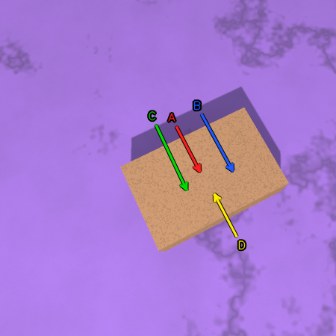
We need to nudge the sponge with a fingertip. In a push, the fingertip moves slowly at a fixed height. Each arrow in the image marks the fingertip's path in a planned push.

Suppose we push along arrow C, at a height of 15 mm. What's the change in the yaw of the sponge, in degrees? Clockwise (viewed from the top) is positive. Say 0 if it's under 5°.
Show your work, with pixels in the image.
The push goes from (156, 125) to (186, 189).
In the image, it goes mostly down.
The center of mass is at (204, 179).
The push's line passes left of the center of mass.
Pushing down, left of the center of mass, turns it counterclockwise.
Answer: -26
